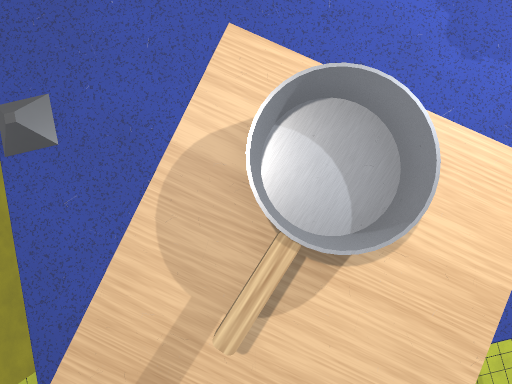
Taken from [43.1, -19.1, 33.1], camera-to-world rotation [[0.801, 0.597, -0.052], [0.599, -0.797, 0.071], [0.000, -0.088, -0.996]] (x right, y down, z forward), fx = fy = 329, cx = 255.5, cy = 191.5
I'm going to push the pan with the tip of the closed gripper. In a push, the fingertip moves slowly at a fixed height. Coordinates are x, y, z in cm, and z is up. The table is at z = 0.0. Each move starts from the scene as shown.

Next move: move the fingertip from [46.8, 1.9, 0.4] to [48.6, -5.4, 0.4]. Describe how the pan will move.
It slides, and turns clockwise by about 15° (seen from above).

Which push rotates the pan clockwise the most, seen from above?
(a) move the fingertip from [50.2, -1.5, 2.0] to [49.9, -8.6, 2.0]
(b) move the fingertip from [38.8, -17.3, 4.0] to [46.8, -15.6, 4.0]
(a)

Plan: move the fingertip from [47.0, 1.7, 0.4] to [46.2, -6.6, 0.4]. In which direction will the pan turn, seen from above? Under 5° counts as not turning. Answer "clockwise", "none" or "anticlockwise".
none

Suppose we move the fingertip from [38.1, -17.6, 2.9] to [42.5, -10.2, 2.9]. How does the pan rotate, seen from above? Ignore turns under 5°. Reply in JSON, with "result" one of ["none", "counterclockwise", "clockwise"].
{"result": "clockwise"}

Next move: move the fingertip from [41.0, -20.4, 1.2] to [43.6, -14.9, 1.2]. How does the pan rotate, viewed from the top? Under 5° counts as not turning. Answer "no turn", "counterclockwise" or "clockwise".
no turn
